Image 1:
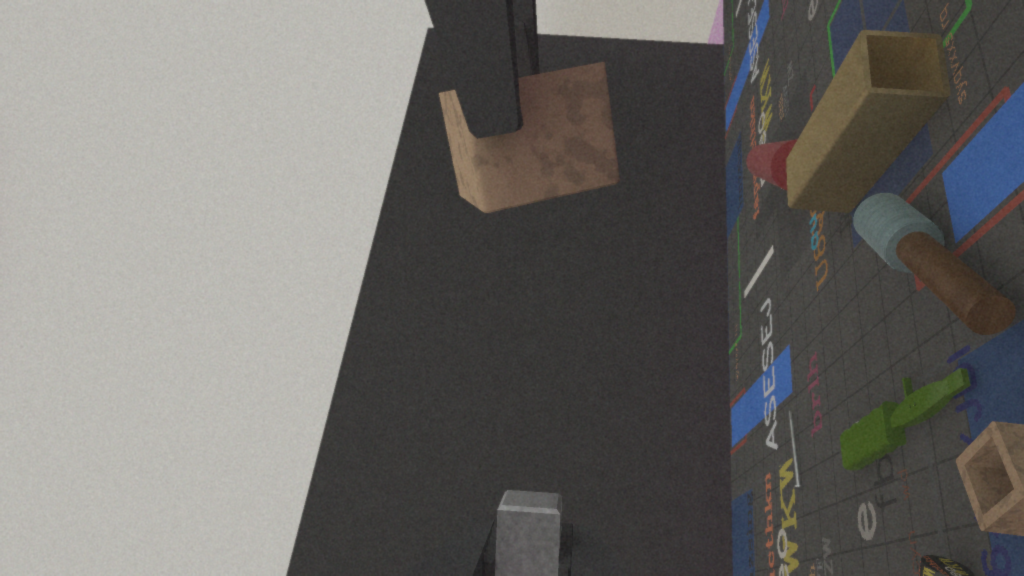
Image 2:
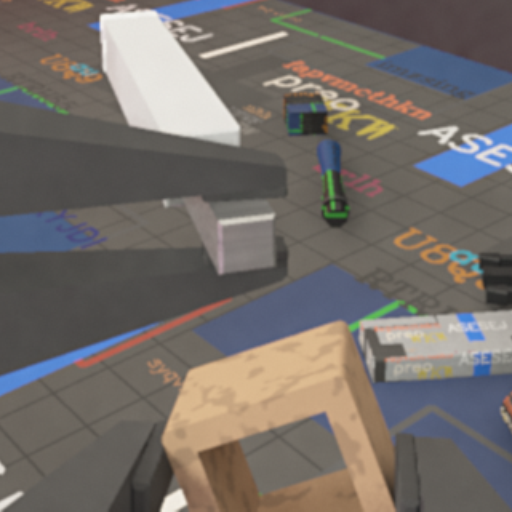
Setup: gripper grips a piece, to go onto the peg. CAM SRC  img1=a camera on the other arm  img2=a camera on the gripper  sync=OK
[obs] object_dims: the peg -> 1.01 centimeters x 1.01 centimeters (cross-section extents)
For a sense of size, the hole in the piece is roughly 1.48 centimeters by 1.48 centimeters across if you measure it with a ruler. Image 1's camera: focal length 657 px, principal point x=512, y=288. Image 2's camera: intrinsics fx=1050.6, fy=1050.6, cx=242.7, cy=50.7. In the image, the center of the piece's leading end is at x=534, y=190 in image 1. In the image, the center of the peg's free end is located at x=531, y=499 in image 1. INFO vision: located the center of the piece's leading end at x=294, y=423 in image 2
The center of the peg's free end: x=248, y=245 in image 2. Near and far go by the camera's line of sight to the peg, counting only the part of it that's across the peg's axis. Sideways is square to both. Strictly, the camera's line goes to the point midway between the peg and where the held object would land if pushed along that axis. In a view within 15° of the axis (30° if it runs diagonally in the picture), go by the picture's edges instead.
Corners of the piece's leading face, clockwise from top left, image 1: x=459, y=196, x=574, y=171, x=622, y=183, x=484, y=214
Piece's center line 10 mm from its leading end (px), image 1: x=523, y=126
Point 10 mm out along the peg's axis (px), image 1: x=533, y=438
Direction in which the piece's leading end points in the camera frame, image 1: [0.18, 0.94, 0.30]
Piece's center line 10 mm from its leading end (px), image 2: x=289, y=462
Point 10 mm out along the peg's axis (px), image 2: x=263, y=272
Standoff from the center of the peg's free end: 5.06 cm
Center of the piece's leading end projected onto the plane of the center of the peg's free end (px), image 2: x=207, y=246
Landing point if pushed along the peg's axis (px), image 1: x=522, y=511

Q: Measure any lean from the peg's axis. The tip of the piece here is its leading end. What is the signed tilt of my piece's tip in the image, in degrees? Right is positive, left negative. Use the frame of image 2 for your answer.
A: 13.9°

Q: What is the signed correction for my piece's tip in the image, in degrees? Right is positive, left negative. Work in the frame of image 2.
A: -13.9°

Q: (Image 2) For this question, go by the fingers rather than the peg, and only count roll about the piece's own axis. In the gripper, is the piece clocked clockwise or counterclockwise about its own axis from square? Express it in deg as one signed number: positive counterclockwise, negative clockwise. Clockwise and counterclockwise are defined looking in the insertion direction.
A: 21.2

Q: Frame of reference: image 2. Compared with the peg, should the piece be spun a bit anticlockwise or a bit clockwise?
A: clockwise

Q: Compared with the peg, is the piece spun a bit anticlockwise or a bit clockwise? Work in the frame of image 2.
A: anticlockwise

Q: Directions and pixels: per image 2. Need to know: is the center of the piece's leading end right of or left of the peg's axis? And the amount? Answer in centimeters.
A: 0.60 cm left

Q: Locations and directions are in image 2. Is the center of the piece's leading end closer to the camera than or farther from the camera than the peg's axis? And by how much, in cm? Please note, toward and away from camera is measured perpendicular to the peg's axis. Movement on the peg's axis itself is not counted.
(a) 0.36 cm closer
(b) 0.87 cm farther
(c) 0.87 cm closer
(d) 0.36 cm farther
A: a

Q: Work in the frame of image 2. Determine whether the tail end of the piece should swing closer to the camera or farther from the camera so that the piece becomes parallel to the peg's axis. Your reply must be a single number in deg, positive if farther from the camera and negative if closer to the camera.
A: 18.0

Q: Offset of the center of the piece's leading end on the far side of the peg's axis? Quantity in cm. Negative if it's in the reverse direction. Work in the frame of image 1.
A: -0.69

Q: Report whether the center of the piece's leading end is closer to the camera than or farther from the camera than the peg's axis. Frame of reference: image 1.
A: Closer
